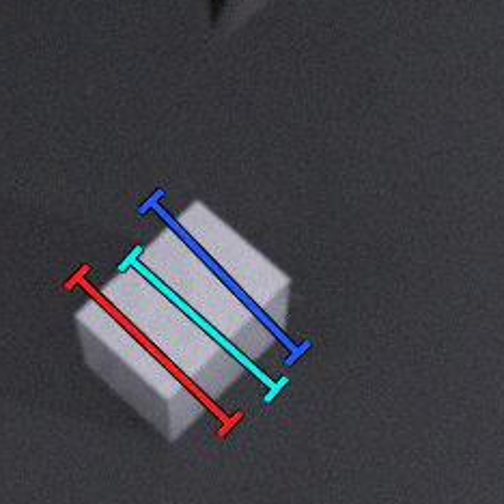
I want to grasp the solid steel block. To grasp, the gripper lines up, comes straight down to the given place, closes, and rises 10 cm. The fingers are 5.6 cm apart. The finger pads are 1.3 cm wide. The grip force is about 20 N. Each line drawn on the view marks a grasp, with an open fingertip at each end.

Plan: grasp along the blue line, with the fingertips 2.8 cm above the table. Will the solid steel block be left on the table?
No.
